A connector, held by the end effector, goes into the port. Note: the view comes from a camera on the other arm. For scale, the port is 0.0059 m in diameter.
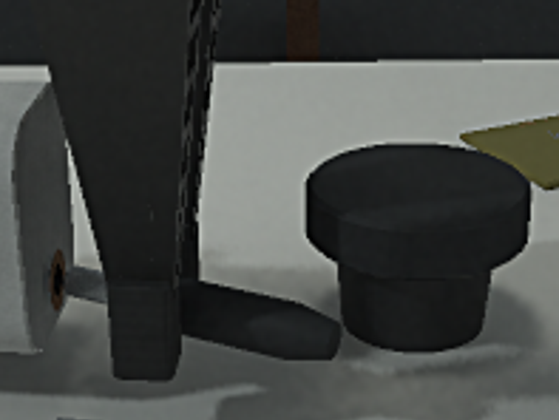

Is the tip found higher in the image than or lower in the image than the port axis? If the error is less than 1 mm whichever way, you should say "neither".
neither
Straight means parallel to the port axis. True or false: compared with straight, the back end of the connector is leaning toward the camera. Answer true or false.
true
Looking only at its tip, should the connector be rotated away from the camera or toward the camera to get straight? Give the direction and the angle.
Toward the camera, 15°
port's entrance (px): (57, 280)
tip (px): (68, 279)
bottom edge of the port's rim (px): (57, 296)
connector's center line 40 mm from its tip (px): (282, 328)
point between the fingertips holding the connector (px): (158, 329)
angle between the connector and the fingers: 91°
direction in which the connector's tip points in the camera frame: [-0.89, -0.18, 0.43]
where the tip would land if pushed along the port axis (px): (58, 279)
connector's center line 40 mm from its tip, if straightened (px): (299, 288)
